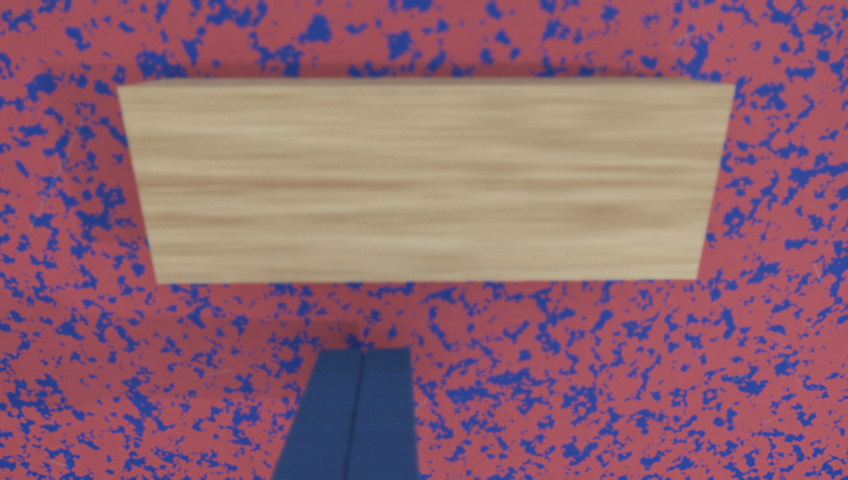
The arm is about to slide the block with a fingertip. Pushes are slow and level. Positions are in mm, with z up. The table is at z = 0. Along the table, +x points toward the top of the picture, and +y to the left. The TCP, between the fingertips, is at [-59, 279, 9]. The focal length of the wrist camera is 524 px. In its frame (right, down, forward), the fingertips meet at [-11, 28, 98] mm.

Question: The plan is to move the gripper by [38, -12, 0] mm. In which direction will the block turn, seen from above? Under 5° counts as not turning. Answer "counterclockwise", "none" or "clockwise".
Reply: none
